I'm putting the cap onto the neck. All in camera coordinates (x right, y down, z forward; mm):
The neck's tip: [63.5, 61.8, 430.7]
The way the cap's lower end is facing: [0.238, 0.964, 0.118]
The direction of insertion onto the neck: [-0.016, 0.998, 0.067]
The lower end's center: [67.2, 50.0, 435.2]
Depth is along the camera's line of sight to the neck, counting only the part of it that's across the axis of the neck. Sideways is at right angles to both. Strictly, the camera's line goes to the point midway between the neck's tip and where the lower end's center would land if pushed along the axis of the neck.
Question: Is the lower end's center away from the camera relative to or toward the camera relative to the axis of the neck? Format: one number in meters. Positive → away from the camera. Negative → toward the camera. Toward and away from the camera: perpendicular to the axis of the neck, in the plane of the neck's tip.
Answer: 0.006
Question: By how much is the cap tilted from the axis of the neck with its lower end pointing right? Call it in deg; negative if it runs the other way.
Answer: 14
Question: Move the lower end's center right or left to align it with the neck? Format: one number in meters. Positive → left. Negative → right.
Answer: 0.003
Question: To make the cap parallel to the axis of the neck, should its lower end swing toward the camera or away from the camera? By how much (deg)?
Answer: 5 deg toward
